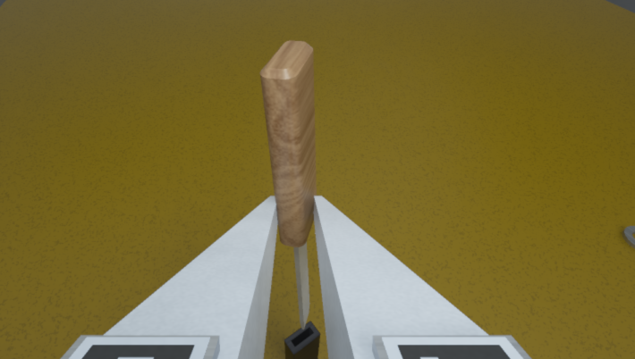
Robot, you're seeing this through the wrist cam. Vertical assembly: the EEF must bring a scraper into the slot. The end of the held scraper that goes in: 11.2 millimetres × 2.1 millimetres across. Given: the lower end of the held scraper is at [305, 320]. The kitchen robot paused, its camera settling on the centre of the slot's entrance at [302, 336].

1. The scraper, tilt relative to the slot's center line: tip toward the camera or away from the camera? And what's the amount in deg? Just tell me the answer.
Toward, 4 degrees
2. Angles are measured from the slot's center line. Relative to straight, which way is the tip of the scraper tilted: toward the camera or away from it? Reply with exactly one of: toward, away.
toward
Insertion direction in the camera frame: [0.00, 0.74, 0.68]
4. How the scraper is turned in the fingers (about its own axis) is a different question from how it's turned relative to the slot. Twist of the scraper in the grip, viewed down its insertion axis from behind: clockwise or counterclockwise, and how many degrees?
Clockwise 16°
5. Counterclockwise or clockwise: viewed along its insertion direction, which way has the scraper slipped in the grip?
It has slipped clockwise in the grip.
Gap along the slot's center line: 18 mm
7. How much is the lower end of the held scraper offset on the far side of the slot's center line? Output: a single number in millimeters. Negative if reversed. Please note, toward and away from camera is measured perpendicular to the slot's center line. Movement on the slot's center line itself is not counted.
1
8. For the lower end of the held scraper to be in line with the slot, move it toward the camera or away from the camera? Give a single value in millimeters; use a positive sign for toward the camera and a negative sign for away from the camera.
1
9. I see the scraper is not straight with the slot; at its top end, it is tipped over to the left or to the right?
It is tipped to the left.
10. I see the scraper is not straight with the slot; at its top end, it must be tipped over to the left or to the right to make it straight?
It must be tipped to the right.
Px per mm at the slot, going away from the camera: 1.8
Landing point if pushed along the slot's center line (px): [304, 334]
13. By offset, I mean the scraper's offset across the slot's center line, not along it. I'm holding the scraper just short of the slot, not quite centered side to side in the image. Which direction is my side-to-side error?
Rightward.
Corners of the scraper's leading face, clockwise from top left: [306, 312], [308, 312], [304, 329], [302, 329]
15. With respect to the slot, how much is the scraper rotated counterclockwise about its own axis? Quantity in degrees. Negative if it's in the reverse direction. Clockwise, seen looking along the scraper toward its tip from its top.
38
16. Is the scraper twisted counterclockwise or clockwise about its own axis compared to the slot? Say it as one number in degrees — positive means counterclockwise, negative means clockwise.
38
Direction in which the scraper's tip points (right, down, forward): [0.05, 0.78, 0.62]
